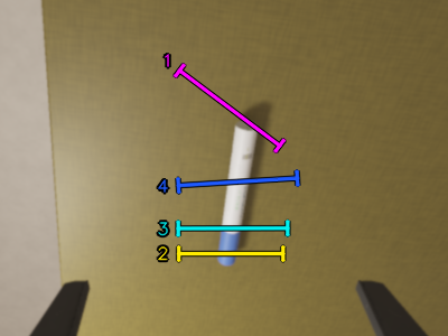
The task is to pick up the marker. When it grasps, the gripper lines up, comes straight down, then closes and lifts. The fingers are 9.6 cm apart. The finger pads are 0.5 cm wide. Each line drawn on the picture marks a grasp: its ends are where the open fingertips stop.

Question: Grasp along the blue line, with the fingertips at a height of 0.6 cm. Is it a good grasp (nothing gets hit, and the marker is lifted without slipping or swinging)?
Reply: Yes.
